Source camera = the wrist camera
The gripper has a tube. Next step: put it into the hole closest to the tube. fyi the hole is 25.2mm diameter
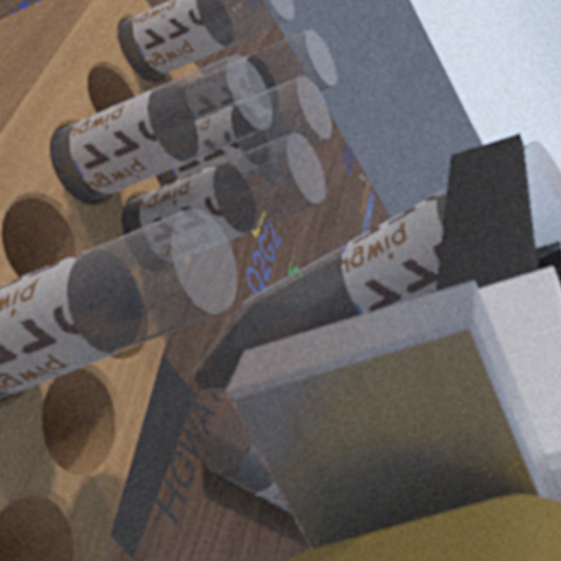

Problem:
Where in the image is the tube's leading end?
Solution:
(199, 380)

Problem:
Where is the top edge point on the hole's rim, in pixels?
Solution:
(74, 367)

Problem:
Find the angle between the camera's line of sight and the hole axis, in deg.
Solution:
51°

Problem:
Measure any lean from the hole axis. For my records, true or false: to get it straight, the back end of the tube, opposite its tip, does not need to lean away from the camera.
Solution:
False

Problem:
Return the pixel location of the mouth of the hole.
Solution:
(84, 418)

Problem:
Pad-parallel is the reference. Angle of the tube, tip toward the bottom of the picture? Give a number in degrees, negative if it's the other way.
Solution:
12

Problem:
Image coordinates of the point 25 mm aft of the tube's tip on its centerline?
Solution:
(282, 335)

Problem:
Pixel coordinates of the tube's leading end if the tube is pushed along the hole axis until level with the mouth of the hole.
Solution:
(87, 422)

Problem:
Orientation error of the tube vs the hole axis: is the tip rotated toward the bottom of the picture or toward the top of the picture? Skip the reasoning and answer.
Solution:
down

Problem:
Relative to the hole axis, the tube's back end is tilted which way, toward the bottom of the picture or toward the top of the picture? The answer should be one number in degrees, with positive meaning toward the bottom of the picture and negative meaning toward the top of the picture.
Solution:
-7

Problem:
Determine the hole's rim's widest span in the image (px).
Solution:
106 px

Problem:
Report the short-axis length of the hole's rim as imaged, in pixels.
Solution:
74 px

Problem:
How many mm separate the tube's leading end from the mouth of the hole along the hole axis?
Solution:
32.2 mm

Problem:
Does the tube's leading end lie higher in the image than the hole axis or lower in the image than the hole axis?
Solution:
lower

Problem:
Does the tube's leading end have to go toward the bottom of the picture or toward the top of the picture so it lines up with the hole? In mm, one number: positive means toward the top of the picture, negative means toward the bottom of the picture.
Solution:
1.3

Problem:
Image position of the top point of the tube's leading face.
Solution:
(195, 368)

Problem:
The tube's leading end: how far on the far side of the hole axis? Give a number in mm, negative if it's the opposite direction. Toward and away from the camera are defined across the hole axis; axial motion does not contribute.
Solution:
0.6
